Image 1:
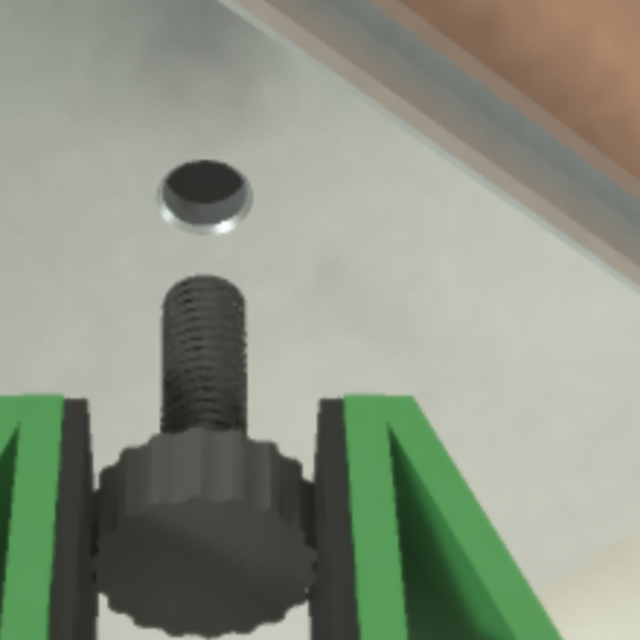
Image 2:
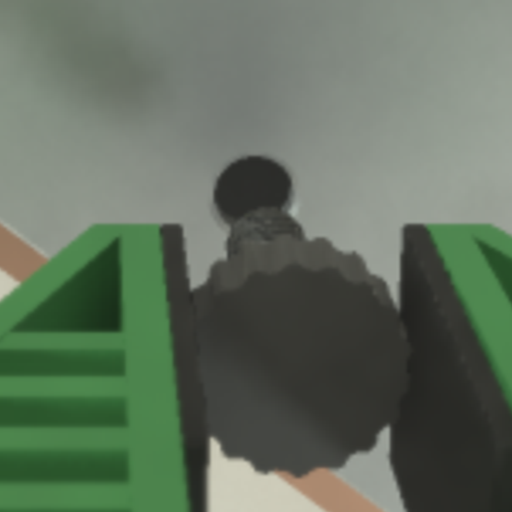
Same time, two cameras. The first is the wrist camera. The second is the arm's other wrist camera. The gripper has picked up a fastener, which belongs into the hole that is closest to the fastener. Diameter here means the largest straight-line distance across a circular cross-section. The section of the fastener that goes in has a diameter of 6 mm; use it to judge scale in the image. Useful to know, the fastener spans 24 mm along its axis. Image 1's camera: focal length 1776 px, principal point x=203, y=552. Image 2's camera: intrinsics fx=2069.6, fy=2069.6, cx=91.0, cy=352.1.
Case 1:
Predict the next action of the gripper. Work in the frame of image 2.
It's lined up and straight, so slide it straight in.
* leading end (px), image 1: x=204, y=303
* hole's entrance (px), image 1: x=204, y=198
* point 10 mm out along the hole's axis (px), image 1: x=204, y=290
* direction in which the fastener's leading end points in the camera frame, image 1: [0.00, -0.78, 0.63]
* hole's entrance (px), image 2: x=254, y=196
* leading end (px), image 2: x=266, y=245
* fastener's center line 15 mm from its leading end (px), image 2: x=284, y=319
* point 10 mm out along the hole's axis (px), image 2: x=264, y=238
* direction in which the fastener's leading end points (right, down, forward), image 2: [0.00, -0.38, 0.93]
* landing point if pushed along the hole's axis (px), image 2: x=254, y=197
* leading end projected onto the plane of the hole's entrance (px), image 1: x=204, y=197
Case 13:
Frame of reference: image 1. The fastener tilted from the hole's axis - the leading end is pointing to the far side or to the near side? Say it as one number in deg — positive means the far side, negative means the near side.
0.0
